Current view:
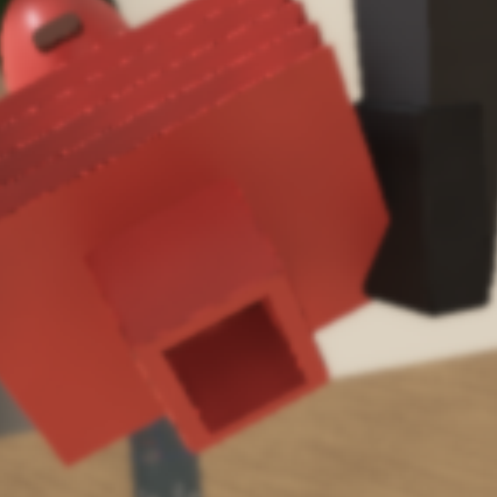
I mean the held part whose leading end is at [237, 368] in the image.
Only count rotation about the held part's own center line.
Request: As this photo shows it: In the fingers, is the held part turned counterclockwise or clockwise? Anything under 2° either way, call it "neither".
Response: counterclockwise
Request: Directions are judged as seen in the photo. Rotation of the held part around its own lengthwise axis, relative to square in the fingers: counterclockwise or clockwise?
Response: counterclockwise
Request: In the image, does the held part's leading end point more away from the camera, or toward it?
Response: toward
